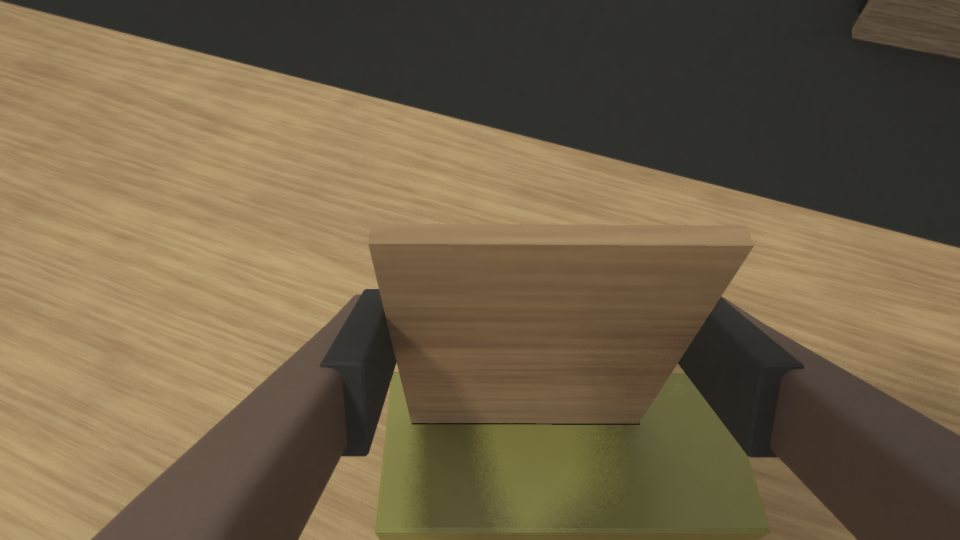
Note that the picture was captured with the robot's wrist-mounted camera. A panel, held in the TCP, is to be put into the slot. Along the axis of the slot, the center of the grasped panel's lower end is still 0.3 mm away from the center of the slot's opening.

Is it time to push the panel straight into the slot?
Yes. It's lined up and straight, so push it straight in.
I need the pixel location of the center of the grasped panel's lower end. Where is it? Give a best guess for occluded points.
[524, 415]
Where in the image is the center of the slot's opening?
[525, 415]
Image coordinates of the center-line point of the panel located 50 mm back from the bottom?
[541, 331]
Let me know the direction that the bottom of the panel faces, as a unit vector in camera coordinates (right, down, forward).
[-0.01, 0.62, 0.78]
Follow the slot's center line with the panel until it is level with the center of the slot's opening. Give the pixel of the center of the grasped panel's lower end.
[524, 416]
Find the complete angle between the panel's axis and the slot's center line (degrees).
0°
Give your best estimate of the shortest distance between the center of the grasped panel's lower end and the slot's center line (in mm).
0.3 mm
